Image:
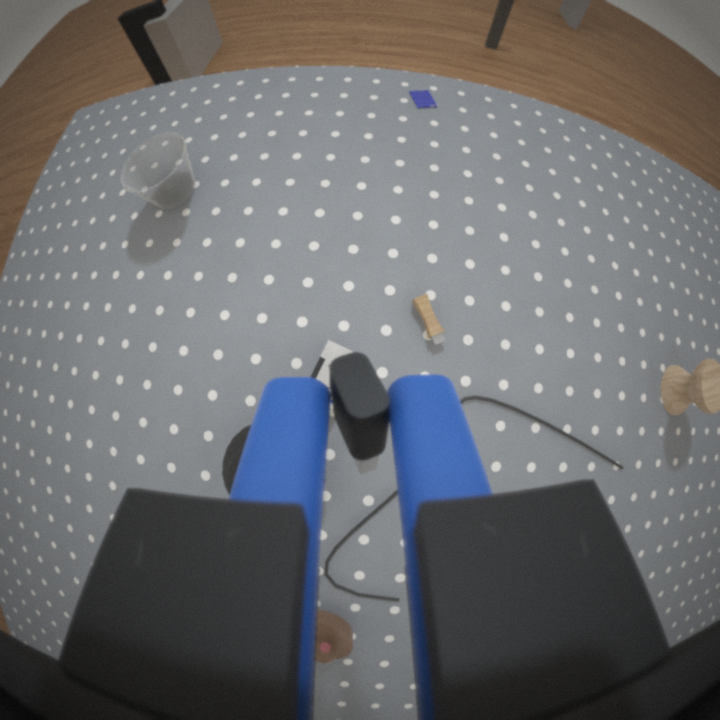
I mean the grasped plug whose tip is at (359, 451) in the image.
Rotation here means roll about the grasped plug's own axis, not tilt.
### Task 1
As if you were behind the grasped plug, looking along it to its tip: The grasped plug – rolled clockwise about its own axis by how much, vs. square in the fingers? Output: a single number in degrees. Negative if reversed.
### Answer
-21.7
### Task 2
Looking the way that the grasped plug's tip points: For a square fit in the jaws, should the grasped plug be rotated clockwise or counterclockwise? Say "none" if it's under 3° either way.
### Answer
clockwise
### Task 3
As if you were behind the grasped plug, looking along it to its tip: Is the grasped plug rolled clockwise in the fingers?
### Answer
no
